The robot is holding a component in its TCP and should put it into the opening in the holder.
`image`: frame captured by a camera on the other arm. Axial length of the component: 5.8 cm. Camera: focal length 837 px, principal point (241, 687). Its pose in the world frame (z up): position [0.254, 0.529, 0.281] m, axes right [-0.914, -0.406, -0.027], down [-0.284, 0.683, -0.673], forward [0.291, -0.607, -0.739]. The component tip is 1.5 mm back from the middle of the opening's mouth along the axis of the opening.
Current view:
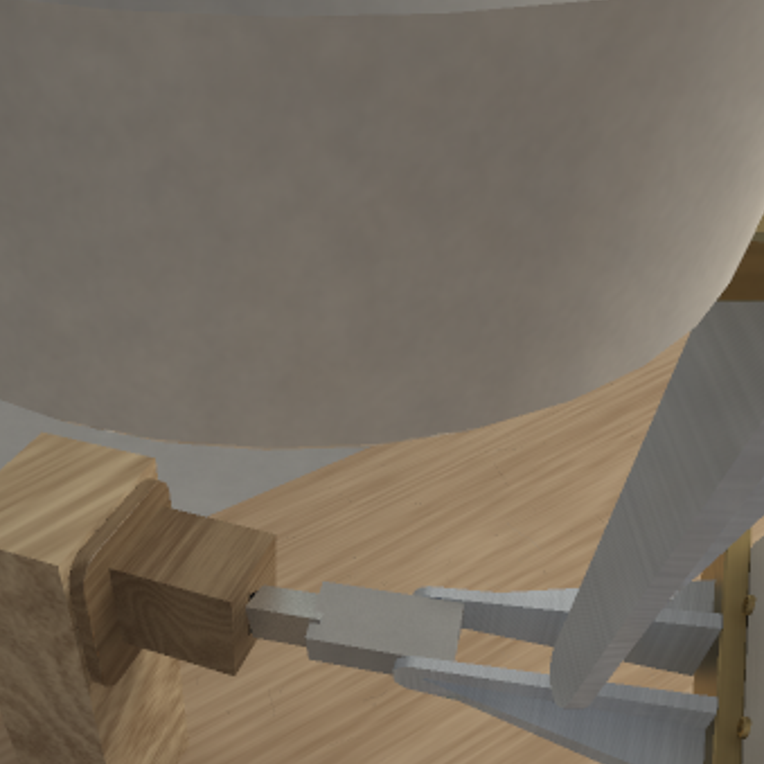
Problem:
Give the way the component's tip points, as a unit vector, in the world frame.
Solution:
[0.99, 0.09, -0.05]
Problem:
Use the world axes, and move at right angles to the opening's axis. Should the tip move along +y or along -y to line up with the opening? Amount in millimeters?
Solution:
5.0 mm -y
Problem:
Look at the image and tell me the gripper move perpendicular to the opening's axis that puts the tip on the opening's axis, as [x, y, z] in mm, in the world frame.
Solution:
[0.0, -5.0, -3.2]
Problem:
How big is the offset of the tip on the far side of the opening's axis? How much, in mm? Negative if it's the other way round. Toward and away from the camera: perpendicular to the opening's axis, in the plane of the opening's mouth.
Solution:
-5.8
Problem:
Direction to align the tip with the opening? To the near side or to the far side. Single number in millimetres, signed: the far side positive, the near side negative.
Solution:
5.8
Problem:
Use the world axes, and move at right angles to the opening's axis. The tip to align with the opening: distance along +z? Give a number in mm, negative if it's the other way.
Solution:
-3.2
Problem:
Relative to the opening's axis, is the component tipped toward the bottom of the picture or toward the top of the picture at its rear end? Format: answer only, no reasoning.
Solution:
up
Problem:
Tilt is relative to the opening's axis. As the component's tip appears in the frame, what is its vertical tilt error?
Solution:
Tip tilted down
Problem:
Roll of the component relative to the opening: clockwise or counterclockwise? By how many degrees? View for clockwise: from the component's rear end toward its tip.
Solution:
14.4 degrees counterclockwise
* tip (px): (253, 609)
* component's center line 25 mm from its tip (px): (338, 624)
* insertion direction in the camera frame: [-0.91, -0.28, 0.29]
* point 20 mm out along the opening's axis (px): (319, 623)
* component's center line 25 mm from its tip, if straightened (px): (335, 632)
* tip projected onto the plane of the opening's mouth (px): (248, 608)
